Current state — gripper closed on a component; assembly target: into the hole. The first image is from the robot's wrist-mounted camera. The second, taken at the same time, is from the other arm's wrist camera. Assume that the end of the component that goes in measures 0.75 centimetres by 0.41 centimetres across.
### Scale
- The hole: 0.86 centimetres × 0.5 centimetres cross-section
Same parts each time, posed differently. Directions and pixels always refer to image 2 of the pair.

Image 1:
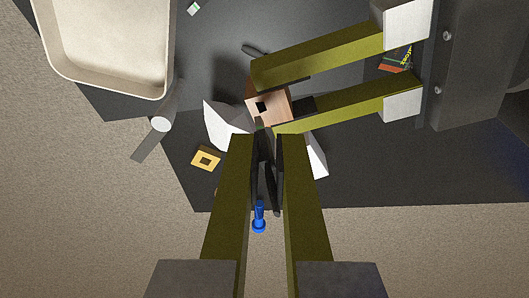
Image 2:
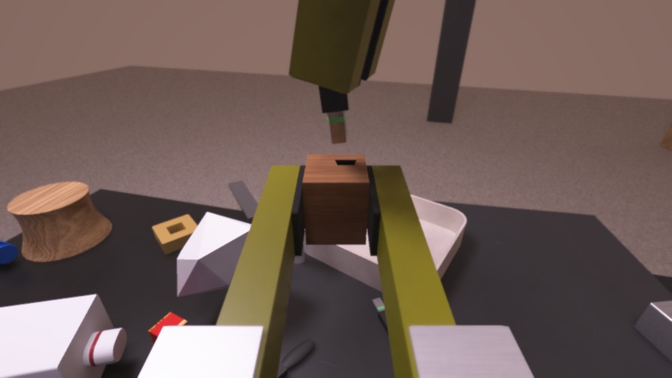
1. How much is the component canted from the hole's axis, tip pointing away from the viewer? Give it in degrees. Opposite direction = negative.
7
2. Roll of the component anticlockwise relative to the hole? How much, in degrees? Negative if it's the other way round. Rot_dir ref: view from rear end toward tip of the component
2
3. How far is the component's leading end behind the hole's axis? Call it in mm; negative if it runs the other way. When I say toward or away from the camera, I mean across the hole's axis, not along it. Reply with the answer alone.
2
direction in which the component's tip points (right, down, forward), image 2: [0.11, 0.80, 0.59]

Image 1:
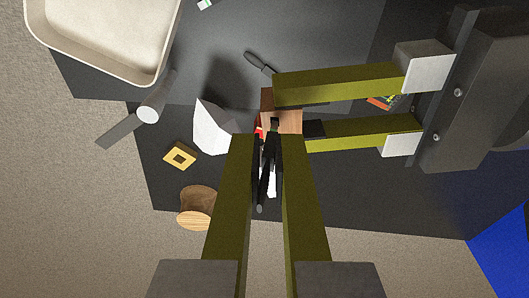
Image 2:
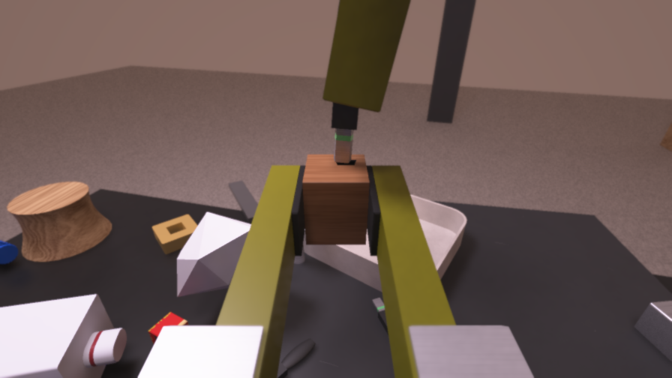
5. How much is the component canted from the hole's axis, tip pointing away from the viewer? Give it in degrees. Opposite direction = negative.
-7
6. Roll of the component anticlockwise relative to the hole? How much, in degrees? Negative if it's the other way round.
-5
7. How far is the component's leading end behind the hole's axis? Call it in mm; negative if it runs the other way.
0
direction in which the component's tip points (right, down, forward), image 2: [-0.06, 0.92, 0.39]

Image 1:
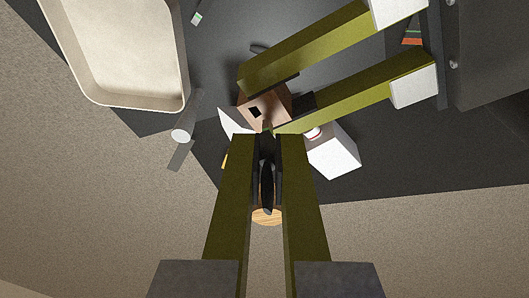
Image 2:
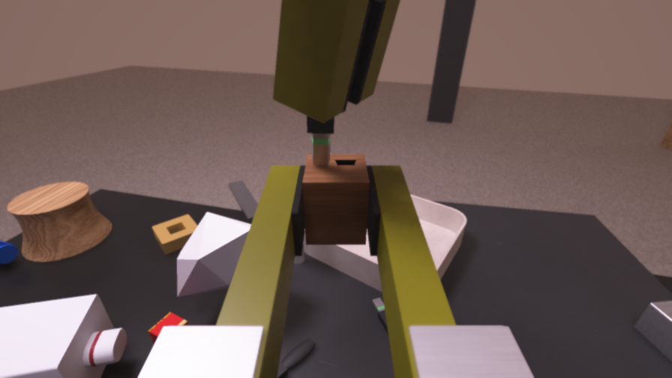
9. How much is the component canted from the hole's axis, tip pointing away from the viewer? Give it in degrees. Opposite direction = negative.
3
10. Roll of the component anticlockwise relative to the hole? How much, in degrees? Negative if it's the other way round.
-1
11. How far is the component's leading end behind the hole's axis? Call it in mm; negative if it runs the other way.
-3
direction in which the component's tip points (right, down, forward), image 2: [-0.03, 0.84, 0.54]

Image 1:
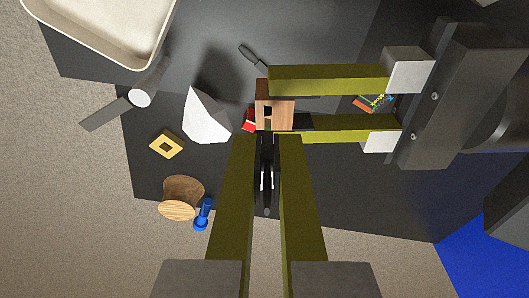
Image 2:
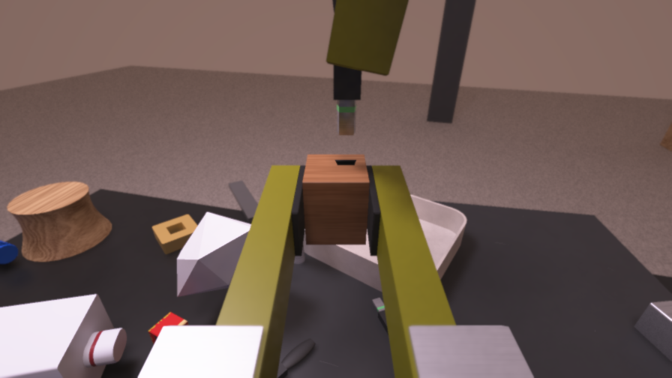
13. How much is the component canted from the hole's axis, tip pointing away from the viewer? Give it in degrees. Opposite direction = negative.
0
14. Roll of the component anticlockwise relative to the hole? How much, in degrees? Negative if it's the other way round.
0
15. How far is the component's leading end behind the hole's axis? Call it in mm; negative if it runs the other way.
0
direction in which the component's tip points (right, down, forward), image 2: [0.00, 0.87, 0.49]

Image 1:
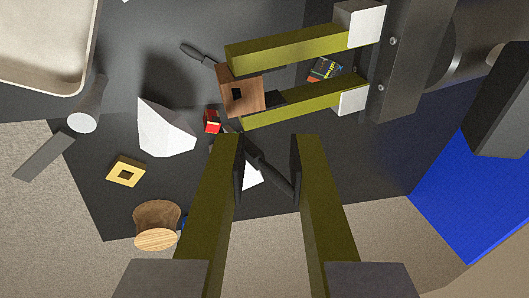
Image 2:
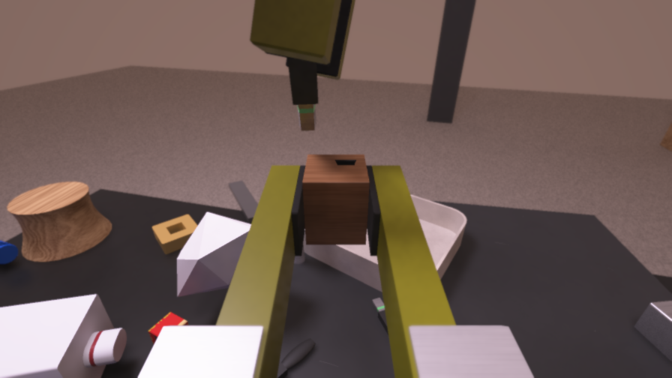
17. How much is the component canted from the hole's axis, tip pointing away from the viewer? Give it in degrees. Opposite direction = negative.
20
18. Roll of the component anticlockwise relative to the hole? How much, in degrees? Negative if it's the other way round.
4
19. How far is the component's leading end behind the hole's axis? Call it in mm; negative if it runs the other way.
12
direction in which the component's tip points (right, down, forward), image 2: [0.00, 0.65, 0.76]

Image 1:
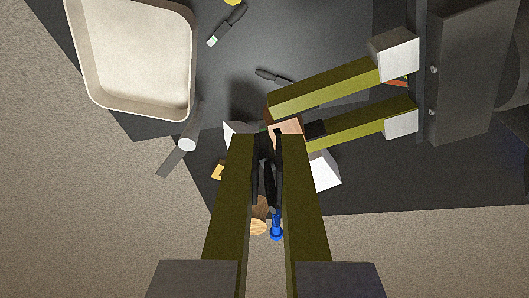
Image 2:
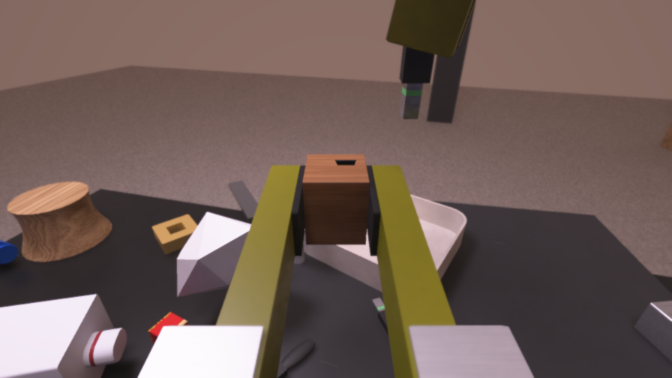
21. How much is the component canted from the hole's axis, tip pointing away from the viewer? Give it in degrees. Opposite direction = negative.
5
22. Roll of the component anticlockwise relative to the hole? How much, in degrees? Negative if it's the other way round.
-1
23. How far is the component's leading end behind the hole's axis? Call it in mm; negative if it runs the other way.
5
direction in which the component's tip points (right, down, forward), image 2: [0.00, 0.82, 0.57]
